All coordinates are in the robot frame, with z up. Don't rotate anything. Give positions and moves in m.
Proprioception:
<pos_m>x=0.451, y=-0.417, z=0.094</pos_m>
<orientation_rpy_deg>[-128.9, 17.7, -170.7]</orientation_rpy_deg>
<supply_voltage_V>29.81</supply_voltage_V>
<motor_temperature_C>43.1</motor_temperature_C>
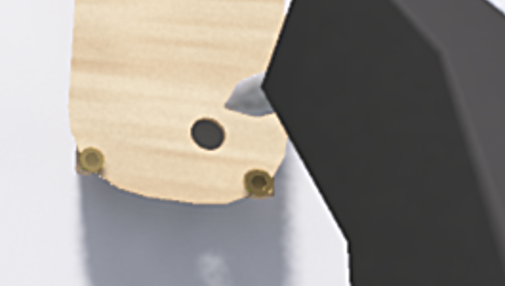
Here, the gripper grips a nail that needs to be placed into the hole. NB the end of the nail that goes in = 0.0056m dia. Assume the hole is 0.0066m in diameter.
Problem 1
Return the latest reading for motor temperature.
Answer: 43.1 C
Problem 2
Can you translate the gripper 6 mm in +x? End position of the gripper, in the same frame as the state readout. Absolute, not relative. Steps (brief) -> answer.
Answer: Now at x=0.451, y=-0.417, z=0.094
Move by x=0.006, y=0.000, z=0.000
x: 0.451 + 0.006 = 0.457
y: -0.417 + 0.000 = -0.417
z: 0.094 + 0.000 = 0.094
=> x=0.457, y=-0.417, z=0.094
